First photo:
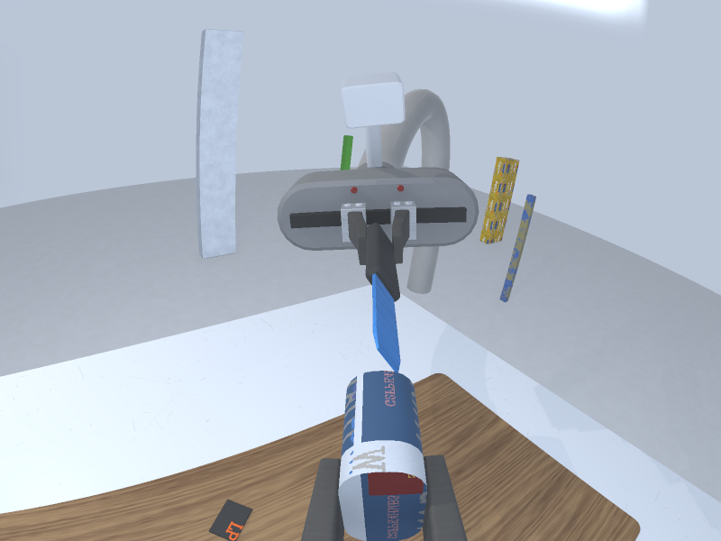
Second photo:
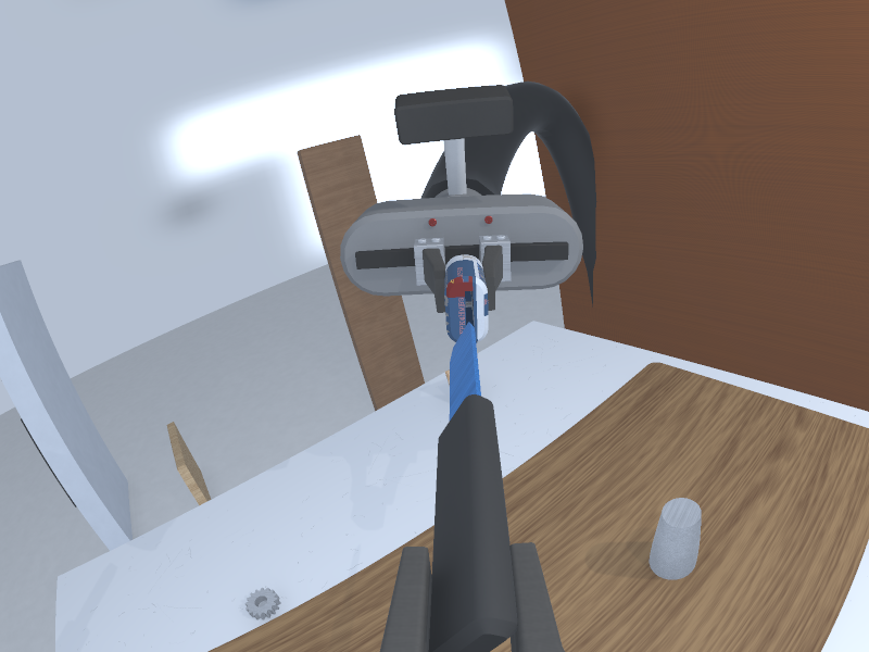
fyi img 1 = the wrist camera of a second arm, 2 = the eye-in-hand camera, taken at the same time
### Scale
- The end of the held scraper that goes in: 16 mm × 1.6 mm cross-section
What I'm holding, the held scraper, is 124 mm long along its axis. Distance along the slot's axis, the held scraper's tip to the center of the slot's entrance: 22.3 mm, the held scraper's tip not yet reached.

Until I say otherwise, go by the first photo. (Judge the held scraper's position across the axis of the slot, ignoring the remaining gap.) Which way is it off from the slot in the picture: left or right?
Right
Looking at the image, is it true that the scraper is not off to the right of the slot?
No
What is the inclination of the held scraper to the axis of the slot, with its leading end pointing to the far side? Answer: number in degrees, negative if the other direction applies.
0
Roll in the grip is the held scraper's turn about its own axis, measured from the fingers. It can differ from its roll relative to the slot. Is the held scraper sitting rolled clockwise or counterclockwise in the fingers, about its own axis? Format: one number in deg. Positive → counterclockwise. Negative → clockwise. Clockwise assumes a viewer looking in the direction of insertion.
-31
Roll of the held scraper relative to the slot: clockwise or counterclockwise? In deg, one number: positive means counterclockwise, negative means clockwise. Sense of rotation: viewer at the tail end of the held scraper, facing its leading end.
-31
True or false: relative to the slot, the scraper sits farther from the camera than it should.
True
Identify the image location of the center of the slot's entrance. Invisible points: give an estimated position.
(376, 407)
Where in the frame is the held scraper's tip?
(387, 361)
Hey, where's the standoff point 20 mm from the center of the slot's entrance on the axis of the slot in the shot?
(376, 364)
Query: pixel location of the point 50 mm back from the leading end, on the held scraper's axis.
(383, 292)
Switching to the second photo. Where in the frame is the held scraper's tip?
(461, 335)
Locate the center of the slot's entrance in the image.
(469, 310)
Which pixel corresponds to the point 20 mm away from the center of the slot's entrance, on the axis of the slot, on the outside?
(471, 330)
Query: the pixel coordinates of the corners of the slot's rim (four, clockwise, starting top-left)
(464, 291), (473, 290), (474, 329), (466, 329)
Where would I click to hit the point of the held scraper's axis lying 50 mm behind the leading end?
(464, 410)
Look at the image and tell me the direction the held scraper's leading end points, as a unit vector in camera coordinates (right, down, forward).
[0.03, -0.42, 0.91]
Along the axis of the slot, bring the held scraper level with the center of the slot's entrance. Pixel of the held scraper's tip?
(460, 312)
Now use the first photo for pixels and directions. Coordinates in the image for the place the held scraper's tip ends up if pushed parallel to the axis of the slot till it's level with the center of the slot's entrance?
(390, 408)
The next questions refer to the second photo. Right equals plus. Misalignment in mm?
-3.9 mm
